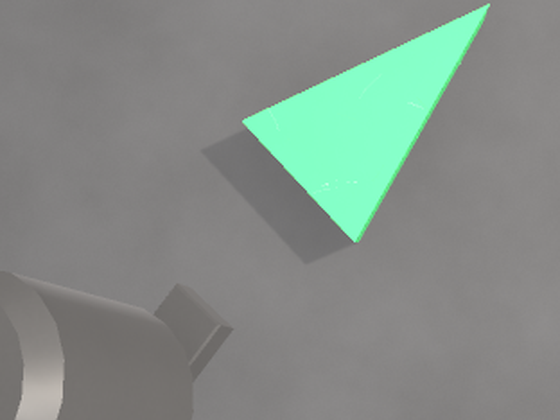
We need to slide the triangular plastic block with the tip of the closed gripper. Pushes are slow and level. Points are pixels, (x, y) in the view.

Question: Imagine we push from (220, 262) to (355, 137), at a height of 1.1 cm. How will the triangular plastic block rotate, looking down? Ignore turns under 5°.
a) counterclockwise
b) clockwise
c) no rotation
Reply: c
